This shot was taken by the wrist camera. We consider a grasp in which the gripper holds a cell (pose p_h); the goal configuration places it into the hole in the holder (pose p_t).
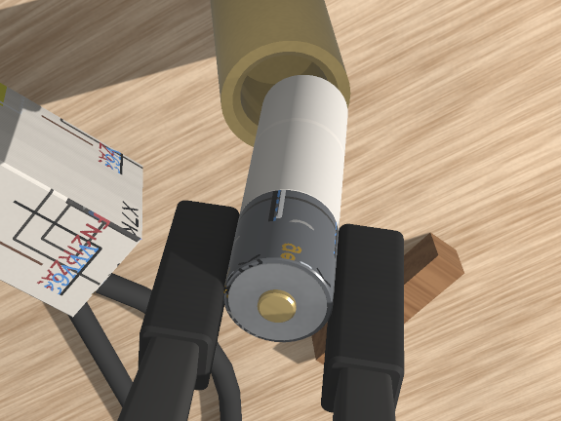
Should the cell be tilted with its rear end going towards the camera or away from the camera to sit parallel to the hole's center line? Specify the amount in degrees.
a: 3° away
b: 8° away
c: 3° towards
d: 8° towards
a
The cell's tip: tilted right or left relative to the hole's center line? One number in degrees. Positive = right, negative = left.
10
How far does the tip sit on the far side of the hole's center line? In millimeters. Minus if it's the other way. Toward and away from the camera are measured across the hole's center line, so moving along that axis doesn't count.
1
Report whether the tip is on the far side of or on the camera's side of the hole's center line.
Far side
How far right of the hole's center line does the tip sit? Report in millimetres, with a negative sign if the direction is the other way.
3
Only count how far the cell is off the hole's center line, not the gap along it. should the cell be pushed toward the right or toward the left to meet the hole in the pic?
toward the left
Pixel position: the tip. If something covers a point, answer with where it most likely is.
[304, 111]
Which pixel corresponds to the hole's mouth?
[285, 98]
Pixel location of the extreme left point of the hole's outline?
[241, 108]
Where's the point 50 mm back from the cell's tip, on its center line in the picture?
[277, 303]
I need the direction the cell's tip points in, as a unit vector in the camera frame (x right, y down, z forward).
[0.18, -0.55, 0.81]
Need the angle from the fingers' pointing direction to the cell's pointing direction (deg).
0°
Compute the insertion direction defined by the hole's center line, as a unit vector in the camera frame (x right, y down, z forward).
[-0.01, -0.57, 0.82]
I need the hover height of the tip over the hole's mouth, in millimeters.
4 mm
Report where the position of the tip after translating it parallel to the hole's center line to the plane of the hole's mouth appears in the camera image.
[302, 99]
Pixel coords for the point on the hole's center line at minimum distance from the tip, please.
[287, 110]
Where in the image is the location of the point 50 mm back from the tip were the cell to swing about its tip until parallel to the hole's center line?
[349, 309]
